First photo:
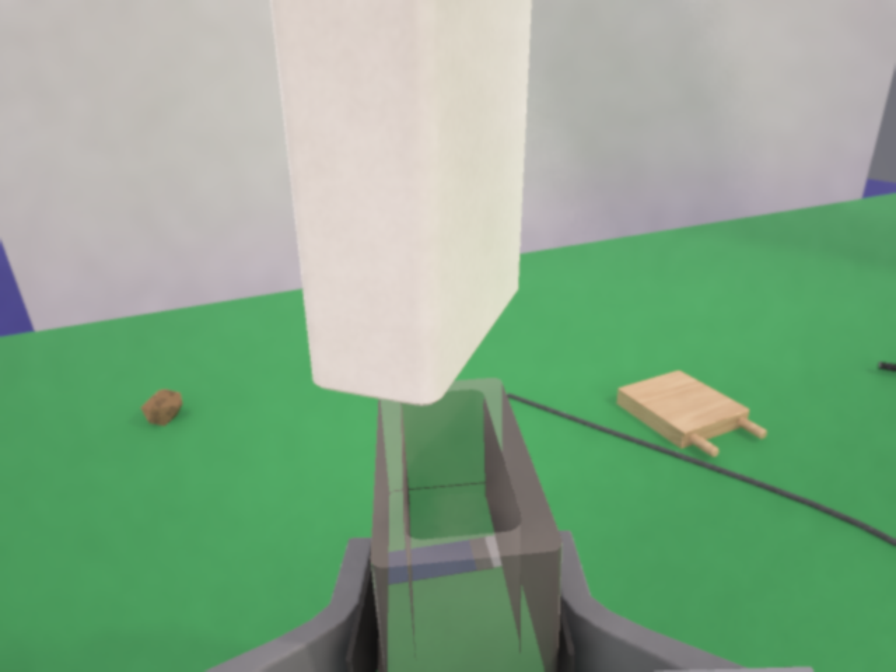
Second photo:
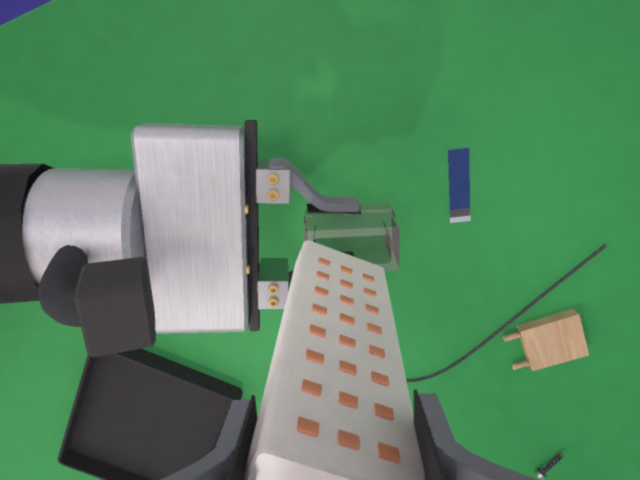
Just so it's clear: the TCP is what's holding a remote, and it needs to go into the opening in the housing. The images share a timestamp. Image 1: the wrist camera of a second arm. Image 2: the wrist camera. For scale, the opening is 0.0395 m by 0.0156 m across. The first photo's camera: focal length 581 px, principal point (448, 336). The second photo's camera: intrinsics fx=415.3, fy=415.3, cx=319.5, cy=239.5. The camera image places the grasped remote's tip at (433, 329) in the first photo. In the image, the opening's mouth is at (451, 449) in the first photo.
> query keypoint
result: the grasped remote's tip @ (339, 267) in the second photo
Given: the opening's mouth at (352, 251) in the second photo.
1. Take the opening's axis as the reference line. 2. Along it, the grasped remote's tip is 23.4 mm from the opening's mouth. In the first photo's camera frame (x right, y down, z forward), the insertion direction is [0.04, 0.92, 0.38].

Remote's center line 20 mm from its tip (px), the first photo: (430, 174)
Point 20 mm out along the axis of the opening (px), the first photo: (445, 332)
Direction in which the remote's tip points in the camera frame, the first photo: [0.00, 0.91, 0.41]
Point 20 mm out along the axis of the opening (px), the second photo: (354, 267)
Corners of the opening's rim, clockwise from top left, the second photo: (312, 238), (391, 234), (391, 263), (314, 267)
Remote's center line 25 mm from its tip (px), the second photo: (339, 294)
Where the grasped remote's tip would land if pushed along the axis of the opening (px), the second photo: (338, 248)
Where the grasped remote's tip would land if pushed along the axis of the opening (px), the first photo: (441, 476)
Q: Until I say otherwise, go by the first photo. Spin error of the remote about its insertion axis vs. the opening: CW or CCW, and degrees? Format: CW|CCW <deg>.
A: CW 24
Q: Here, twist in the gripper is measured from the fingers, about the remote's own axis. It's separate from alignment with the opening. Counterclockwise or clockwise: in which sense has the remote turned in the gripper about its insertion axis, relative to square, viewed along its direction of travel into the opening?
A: Clockwise
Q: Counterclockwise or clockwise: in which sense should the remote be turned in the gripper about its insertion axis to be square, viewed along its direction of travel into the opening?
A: Counterclockwise
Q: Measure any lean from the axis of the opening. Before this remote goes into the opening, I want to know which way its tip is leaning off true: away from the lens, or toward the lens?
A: Away from the lens
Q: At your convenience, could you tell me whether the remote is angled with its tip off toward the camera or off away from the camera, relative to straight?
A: Away
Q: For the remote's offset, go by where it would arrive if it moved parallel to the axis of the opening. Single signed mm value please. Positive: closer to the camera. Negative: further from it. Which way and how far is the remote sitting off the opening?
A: 6.9
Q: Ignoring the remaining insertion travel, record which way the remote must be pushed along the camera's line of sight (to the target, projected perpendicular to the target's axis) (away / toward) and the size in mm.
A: Away, 6.9 mm
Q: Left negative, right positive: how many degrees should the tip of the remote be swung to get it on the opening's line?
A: 2°
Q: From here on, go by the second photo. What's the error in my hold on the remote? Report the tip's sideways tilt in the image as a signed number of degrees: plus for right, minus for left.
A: 2°
